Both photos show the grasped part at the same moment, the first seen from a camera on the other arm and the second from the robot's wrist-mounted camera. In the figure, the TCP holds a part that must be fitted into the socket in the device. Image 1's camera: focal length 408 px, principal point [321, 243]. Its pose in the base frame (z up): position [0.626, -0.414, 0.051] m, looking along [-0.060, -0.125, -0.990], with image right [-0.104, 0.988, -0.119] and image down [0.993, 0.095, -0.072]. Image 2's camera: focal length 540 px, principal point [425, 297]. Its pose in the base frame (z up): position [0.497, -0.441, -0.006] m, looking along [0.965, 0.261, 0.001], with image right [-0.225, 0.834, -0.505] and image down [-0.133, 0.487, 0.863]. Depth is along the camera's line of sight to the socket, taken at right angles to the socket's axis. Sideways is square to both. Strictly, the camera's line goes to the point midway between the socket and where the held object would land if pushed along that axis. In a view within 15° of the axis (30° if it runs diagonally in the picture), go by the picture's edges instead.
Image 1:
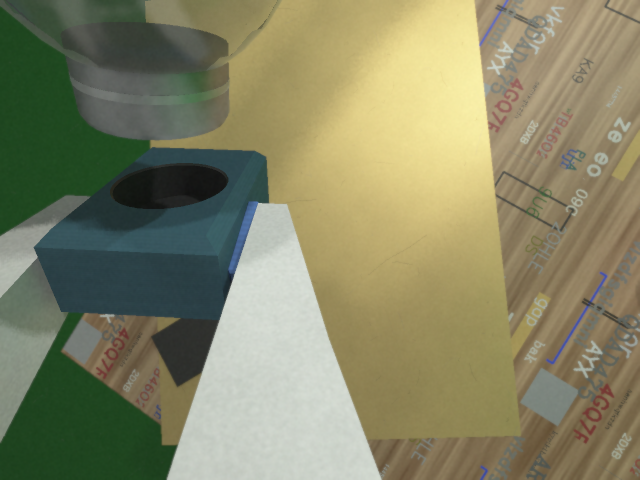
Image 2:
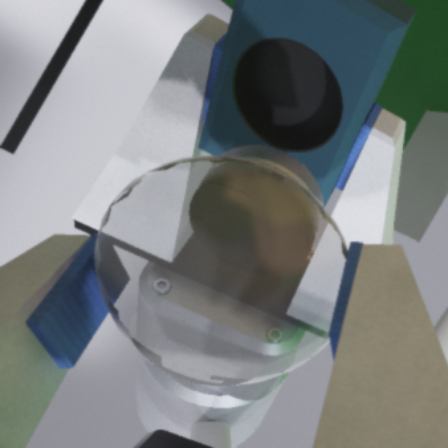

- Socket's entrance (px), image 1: [171, 183]
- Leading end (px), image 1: [158, 113]
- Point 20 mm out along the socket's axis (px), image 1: [150, 77]
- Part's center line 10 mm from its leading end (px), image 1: [150, 43]
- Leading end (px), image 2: [267, 194]
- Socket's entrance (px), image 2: [287, 98]
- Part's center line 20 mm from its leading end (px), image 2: [236, 263]
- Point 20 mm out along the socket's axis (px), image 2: [250, 137]
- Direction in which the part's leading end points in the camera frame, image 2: [0.05, -0.70, 0.71]
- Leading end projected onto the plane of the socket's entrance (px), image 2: [294, 157]
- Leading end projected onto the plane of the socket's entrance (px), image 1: [177, 210]
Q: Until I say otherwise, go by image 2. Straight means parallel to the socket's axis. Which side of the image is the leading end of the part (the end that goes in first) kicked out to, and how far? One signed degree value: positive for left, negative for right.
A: 4°
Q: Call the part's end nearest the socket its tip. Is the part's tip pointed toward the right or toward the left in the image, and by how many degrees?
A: Toward the left, 4°
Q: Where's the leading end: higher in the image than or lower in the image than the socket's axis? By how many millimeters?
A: 12 mm lower
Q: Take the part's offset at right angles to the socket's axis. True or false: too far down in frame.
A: True
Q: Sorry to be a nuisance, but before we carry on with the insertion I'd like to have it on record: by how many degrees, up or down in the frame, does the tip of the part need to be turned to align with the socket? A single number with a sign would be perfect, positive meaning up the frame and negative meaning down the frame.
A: -6°
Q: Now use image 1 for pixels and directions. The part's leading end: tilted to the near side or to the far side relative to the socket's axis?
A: Far side
